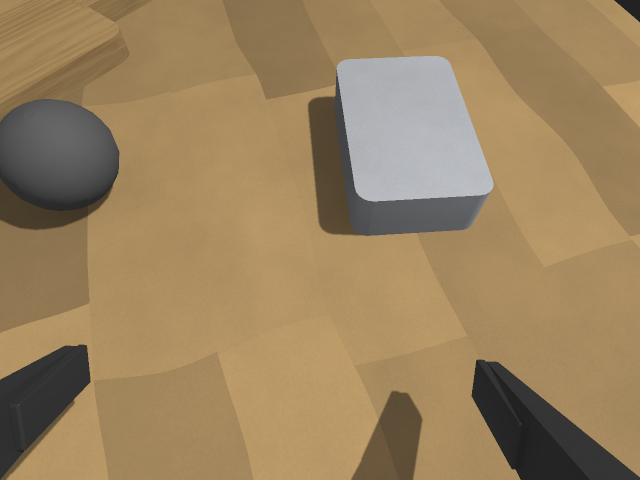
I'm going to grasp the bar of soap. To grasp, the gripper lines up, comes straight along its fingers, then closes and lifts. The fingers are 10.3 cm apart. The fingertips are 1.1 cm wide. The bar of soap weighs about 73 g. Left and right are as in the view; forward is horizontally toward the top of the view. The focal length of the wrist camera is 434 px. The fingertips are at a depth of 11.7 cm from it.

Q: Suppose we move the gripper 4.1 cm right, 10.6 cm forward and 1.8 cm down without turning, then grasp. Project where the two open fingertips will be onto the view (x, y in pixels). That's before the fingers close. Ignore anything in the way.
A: (270, 127) and (509, 135)

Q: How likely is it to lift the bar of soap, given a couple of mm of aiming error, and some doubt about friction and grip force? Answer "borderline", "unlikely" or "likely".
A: likely

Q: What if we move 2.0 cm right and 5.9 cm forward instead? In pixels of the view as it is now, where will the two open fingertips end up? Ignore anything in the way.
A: (195, 190) and (499, 201)

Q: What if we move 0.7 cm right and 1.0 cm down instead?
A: (130, 372) and (487, 386)

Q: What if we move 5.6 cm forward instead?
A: (135, 196) and (442, 207)
